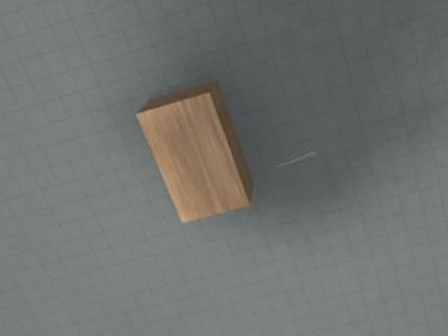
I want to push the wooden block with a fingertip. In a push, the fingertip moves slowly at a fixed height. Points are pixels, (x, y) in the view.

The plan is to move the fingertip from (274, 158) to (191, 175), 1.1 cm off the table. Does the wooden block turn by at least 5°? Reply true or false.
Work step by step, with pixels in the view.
In the view, it goes mostly left.
The center of mass is at (199, 151).
The push's line passes below the center of mass.
Pushing left, below the center of mass, turns it clockwise.
Answer: true
